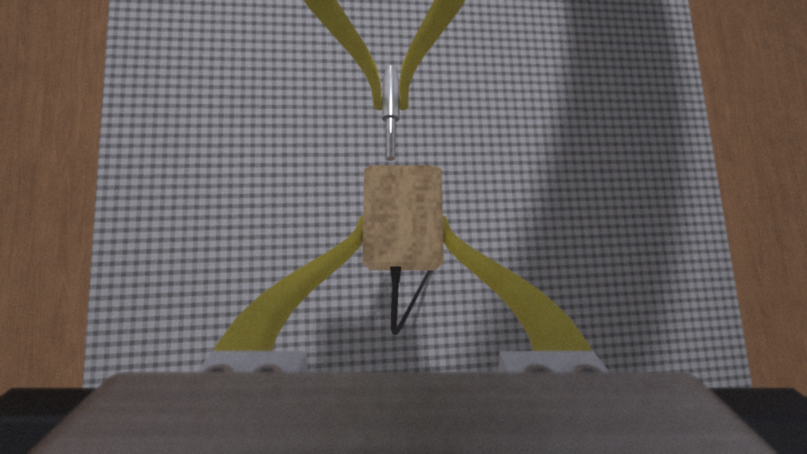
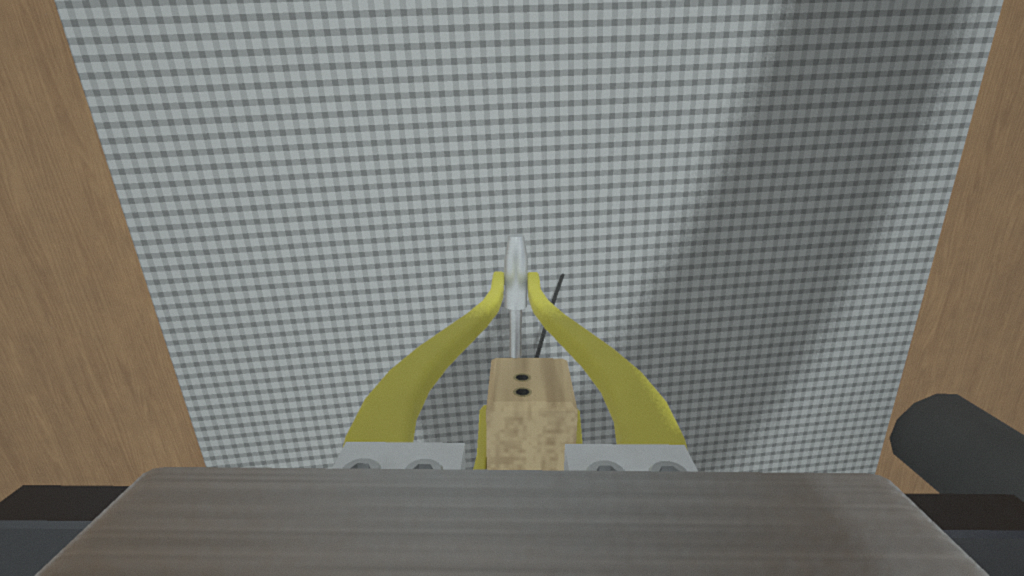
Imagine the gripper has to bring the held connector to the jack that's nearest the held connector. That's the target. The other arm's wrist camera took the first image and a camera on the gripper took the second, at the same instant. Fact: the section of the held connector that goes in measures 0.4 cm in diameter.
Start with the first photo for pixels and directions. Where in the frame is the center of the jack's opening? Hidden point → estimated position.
(396, 178)
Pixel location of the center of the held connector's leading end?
(390, 159)
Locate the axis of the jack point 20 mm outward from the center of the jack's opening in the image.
(396, 132)
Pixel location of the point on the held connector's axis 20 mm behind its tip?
(390, 114)
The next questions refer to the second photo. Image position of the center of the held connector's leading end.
(515, 356)
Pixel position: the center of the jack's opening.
(522, 377)
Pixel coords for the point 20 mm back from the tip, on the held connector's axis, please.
(515, 300)
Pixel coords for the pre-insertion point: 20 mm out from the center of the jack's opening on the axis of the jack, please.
(522, 322)
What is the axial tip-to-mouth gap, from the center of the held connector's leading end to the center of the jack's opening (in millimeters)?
7.9 mm
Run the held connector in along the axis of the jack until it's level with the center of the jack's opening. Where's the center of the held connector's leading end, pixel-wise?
(515, 378)
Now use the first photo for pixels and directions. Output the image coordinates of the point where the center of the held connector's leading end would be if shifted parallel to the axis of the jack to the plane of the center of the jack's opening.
(390, 178)
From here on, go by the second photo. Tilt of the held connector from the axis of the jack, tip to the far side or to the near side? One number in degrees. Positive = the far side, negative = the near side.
0
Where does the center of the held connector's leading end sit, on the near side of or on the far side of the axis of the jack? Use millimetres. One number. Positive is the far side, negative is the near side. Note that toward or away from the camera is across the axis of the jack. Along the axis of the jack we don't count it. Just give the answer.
-0.5
